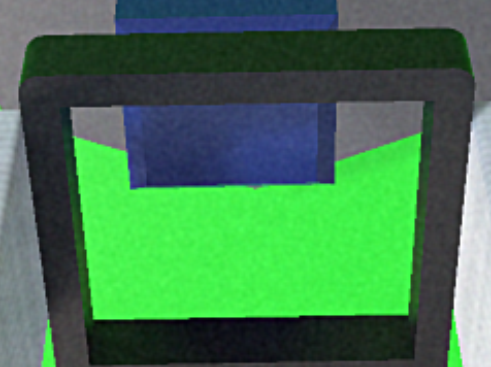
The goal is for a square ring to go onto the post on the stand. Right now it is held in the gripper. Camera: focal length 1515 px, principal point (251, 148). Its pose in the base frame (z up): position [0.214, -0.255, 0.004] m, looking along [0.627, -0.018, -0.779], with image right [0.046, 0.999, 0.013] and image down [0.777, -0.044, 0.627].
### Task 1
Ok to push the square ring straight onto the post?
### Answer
Yes. It's lined up and straight, so slide it straight on.
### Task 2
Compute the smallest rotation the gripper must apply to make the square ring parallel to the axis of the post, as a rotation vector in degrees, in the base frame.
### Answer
[0, 0, 0]
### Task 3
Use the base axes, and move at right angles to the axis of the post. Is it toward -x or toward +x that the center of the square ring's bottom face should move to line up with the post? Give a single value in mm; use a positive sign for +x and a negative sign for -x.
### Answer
-1
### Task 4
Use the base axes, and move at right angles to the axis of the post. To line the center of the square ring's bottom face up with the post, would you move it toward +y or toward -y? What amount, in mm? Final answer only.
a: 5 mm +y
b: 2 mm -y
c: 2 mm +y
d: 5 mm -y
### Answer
b
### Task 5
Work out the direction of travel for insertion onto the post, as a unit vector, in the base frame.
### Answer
[0.00, 0.00, -1.00]
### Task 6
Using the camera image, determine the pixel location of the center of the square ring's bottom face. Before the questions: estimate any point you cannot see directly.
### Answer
(248, 197)
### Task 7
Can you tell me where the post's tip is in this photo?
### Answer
(229, 117)
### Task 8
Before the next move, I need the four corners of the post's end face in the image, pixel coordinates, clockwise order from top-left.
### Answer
(135, 47), (318, 43), (316, 182), (147, 186)
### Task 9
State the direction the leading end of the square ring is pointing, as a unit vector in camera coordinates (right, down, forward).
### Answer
[-0.01, -0.63, 0.78]
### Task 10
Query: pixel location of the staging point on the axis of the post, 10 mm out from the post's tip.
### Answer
(229, 181)
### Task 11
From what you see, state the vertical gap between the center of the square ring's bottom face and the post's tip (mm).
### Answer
11
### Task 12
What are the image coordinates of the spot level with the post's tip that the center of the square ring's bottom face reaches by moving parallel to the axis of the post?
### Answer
(247, 127)
